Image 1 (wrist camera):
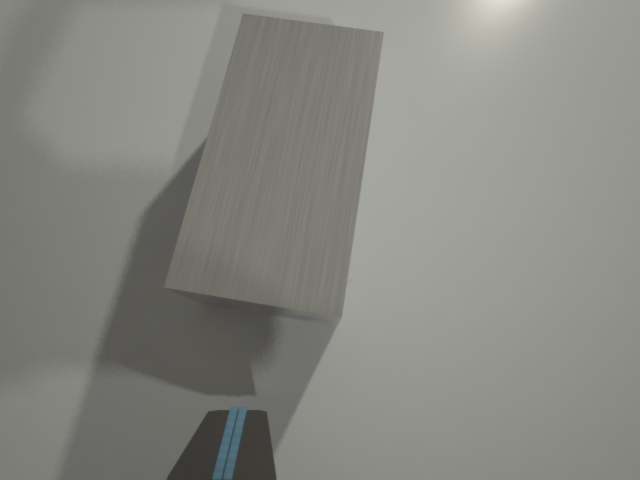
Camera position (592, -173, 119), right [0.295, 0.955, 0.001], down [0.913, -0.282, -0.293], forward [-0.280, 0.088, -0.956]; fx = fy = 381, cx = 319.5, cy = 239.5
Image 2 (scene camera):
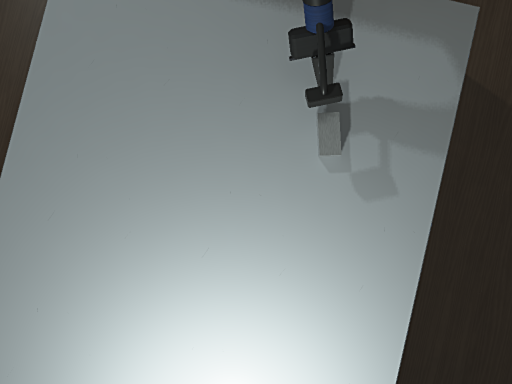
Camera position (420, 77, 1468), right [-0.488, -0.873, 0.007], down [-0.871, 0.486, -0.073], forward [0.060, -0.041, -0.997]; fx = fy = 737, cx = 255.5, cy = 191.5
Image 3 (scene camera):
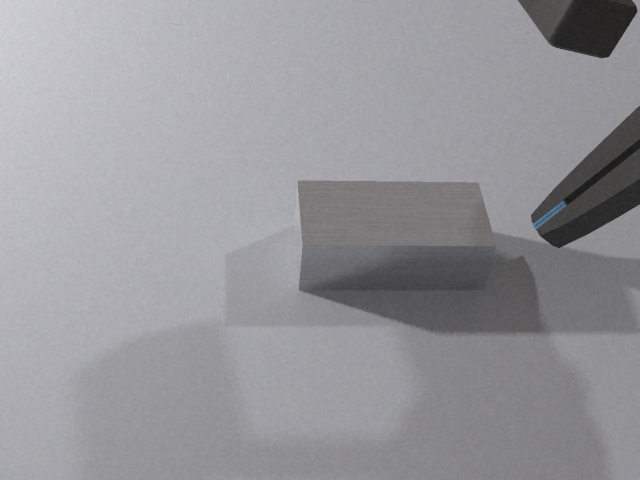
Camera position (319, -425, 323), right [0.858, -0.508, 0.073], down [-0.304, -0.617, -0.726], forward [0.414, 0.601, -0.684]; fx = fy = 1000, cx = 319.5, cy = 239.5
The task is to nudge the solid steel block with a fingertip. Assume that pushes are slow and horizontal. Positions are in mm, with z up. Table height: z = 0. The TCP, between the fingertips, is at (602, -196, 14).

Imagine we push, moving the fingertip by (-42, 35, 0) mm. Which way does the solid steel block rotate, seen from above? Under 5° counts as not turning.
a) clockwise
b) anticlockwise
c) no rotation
b

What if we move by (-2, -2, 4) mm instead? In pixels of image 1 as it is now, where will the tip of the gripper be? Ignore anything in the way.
(227, 422)

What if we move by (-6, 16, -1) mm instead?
(296, 381)

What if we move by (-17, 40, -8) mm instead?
(365, 316)

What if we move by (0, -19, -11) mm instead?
(182, 441)

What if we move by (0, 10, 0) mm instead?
(278, 414)
